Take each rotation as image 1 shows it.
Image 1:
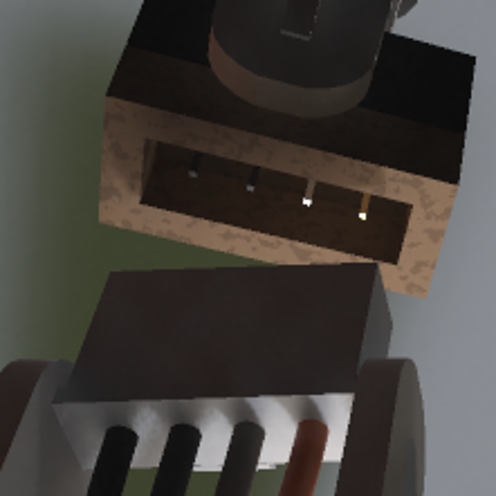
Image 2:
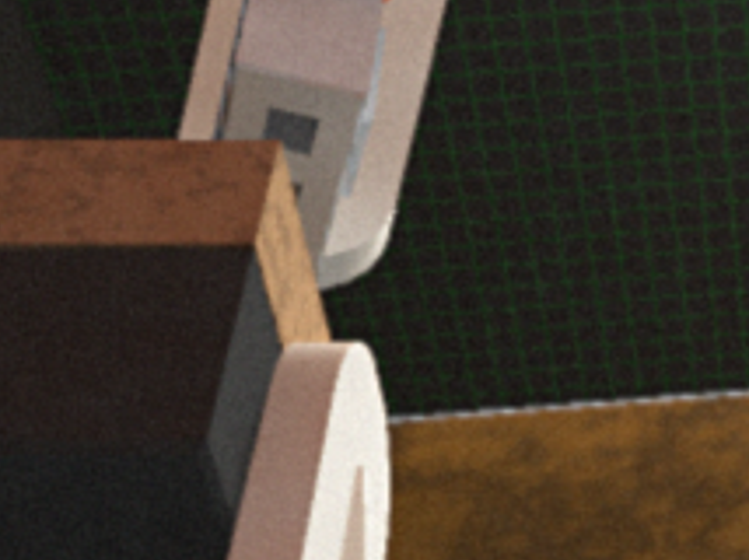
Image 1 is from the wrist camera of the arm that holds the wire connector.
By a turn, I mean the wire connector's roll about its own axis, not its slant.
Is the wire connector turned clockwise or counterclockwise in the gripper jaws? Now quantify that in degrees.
2 degrees counterclockwise

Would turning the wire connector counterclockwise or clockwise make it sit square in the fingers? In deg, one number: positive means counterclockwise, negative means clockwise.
-2

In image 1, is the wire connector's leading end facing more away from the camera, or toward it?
away

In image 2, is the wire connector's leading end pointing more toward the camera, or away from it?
toward
